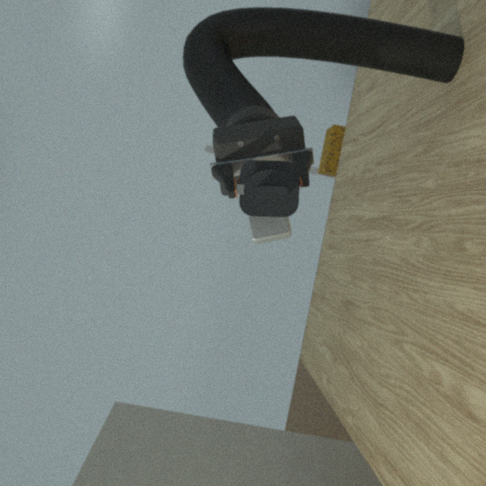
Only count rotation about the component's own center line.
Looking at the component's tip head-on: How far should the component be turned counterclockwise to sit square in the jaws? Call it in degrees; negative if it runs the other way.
10

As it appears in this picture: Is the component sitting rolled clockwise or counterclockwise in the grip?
Clockwise

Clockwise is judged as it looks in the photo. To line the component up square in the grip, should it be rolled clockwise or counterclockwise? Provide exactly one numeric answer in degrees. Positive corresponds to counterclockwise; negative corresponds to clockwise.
10

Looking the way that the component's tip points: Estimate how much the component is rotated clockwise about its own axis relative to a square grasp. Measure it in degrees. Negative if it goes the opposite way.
-10
